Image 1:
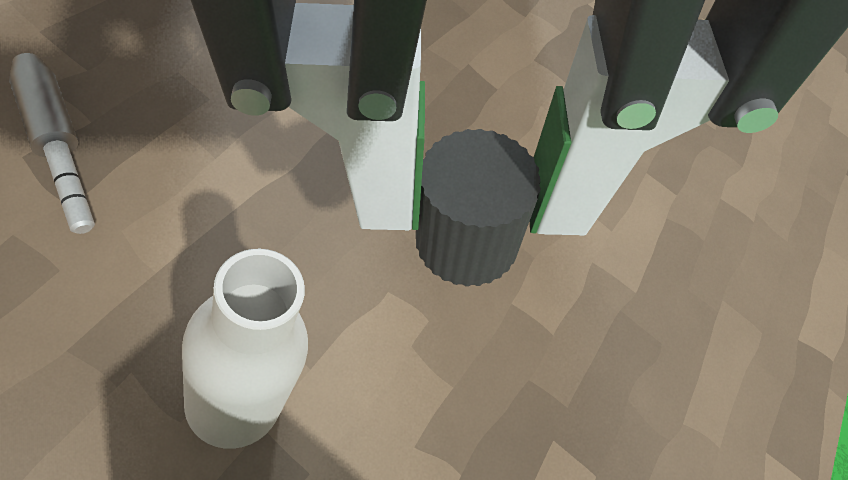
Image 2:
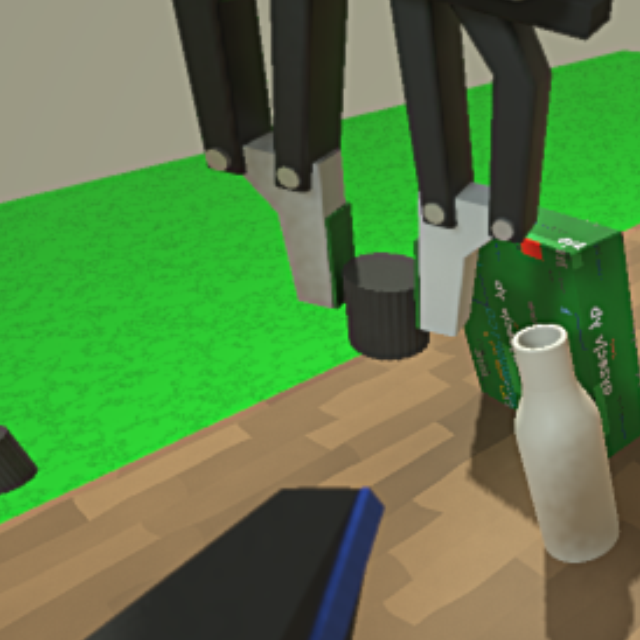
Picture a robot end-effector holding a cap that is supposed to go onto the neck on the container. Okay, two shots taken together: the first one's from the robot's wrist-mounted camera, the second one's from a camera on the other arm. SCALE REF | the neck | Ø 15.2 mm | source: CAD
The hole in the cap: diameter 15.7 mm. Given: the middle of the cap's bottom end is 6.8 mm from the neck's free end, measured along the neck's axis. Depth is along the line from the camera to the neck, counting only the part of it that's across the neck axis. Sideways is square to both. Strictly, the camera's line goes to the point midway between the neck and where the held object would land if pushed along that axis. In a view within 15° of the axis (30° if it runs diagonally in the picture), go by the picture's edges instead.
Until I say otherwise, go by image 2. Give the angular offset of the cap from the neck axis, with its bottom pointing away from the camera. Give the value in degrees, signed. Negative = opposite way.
8
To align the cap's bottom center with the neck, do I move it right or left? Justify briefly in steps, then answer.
Bottom at [389, 339], neck at [539, 337]
Gap along the axis ≈ 6.8 mm
Pushed straight on, it lands at [397, 361]
Its miss has a component of 143.0 px left
Scale that way ≈ 3.81 px/mm
Offset = 143.0 / 3.81 = 37.5 mm
=> right
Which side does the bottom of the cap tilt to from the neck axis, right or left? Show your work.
Bottom at [389, 339]
20 mm back along its center line: [386, 272]
If it were straight, that would be at [364, 268]
The difference has a component of 20.5 px right
At about 4.35 px/mm, that's 20.5 / 4.35 = 4.7 mm
Its top leans asin(4.7 / 20) = 14° that way, so its bottom points left
=> left
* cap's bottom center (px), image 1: [467, 239]
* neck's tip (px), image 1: [260, 287]
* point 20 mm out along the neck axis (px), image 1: [273, 231]
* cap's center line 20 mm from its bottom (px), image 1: [480, 176]
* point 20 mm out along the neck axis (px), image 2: [525, 270]
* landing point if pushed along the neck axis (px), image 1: [454, 256]
